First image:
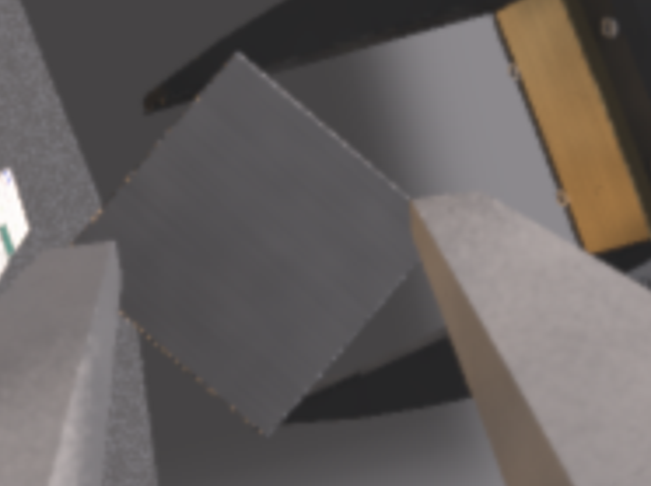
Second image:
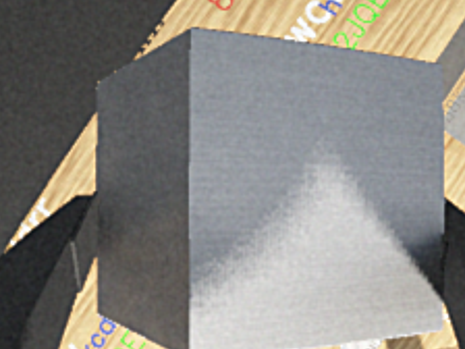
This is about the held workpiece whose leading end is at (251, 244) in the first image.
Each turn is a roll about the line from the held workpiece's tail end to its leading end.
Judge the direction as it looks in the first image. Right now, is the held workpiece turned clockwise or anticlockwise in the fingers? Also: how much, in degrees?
Anticlockwise, 29.0 degrees
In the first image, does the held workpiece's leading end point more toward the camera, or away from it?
Toward
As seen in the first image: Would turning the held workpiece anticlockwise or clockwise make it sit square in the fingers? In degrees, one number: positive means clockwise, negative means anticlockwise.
+29.0
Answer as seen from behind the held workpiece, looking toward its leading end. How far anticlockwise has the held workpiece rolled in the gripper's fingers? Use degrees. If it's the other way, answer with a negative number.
-29.0
